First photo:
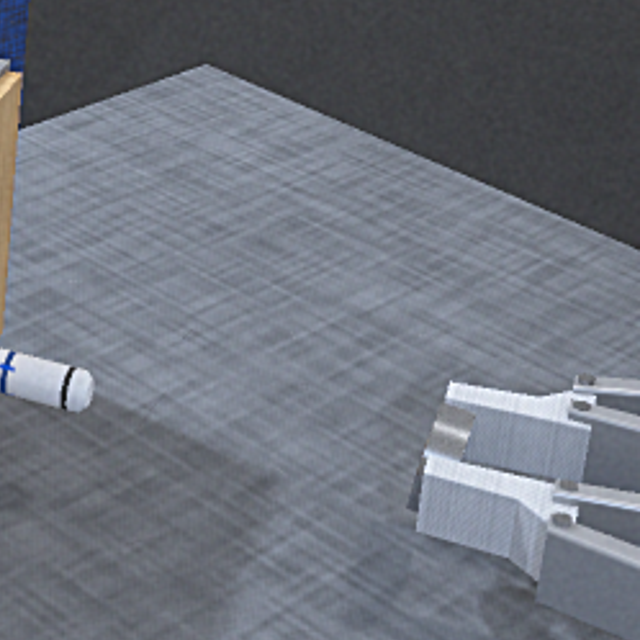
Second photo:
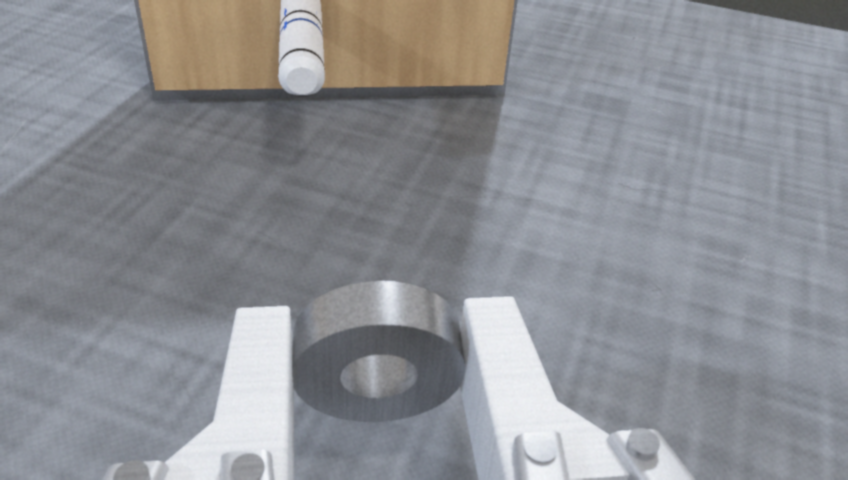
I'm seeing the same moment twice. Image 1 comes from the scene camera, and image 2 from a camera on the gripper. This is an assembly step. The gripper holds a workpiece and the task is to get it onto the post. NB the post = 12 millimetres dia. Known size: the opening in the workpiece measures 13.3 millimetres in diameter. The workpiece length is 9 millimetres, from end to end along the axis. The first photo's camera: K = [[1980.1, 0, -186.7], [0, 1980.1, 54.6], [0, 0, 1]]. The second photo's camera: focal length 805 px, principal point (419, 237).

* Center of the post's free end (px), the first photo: (89, 393)
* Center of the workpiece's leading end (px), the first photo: (423, 454)
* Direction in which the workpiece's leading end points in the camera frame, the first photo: [-0.89, -0.29, 0.35]
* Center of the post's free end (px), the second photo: (301, 80)
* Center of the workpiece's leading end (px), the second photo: (376, 333)
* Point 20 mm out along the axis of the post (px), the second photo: (302, 122)
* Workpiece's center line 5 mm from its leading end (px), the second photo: (378, 356)
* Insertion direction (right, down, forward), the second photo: [-0.12, -0.65, 0.75]
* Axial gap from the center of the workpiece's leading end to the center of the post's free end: 89 mm
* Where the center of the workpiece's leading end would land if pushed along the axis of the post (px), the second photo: (351, 82)
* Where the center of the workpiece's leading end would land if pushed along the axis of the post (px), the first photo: (102, 373)
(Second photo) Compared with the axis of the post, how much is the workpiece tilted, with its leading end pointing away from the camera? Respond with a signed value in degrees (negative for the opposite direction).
-6
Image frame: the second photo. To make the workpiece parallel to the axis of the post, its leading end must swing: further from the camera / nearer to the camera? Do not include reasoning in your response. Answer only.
Further
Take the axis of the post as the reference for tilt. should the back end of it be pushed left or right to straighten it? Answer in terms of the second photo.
right
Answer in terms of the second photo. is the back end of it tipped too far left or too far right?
left
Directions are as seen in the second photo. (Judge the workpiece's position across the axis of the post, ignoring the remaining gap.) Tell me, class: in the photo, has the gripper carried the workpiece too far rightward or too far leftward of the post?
It has carried it too far rightward.
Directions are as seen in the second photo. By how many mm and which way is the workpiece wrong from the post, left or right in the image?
13 mm right
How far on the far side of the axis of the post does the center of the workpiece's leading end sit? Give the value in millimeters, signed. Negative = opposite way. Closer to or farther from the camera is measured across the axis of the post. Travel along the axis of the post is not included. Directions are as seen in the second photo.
1
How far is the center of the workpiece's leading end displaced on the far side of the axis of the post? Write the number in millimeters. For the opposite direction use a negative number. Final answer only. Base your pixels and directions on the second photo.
1
